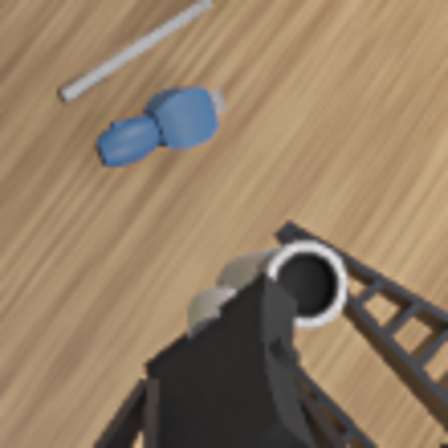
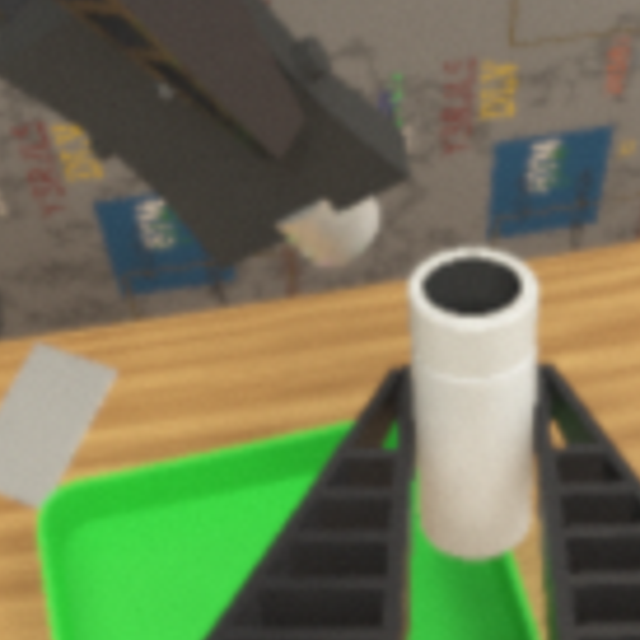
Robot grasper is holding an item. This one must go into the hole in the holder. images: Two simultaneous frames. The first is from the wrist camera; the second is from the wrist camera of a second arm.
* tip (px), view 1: (218, 312)
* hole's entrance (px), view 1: (307, 284)
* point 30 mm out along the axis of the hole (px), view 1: (364, 278)
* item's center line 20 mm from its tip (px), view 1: (220, 377)
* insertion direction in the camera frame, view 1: [-0.17, 0.10, 0.98]
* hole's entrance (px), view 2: (472, 285)
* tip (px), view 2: (344, 231)
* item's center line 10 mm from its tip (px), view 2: (298, 187)
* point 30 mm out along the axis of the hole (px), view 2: (468, 65)
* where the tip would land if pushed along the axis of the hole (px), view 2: (345, 250)
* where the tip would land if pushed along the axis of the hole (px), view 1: (215, 312)
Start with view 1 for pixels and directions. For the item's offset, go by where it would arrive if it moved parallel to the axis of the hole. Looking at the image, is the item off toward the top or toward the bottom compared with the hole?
It's off toward the bottom of the image.
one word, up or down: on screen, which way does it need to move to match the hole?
up
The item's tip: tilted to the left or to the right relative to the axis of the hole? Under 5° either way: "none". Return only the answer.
right
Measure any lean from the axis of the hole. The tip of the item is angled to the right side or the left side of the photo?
It is angled to the right side.
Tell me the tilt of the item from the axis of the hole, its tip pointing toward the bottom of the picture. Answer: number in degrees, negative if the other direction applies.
-31
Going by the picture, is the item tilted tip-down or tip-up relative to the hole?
tip-up
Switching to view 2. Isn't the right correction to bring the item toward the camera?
Yes
